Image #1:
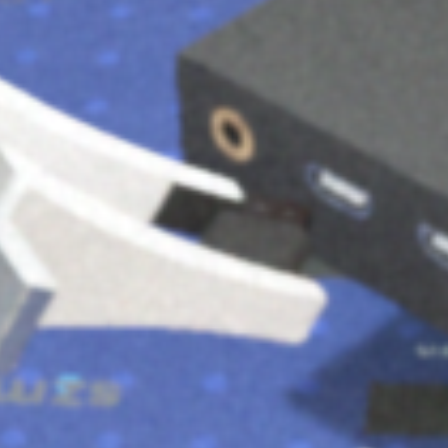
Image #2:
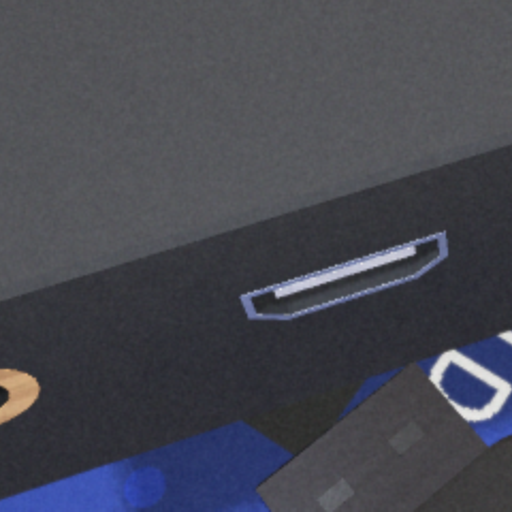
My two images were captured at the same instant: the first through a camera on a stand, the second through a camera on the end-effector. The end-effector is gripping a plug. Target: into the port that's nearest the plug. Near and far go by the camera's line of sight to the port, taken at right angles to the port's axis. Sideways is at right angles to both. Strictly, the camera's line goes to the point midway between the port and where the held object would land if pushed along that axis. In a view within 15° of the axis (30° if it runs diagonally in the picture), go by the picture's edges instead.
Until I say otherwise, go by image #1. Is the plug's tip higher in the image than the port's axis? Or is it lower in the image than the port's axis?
higher

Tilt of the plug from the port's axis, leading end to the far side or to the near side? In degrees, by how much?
far side, 16 degrees

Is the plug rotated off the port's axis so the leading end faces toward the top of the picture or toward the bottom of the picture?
up

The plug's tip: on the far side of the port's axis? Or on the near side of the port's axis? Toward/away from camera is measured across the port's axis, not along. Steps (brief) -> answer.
Image #1: leading end at (283, 207), port at (339, 193)
Image #2: leading end at (338, 432), port at (348, 281)
Let g be the gap along the axis, d the offset away from image #1's camera, and s the offset downward in image #1
s ≈ -3.6 mm
In image #1 it looks 10.5 mm out along the axis: 0.83 g + 0.56 d = 10.5
In image #2 it looks -3.7 mm across the axis (right is positive): -0.69 d + 0.72 s = -3.7
Solving: g = 11.6 mm, d = 1.6 mm
=> far side

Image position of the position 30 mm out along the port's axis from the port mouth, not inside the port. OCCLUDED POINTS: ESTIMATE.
(229, 264)

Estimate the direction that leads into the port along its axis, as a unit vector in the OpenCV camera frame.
[0.69, -0.45, 0.57]

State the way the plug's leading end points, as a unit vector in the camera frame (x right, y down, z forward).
[0.37, -0.55, 0.75]

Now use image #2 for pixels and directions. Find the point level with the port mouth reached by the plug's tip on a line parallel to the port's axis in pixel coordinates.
(299, 289)

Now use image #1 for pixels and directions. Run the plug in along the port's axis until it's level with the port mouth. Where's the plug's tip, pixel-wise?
(325, 180)
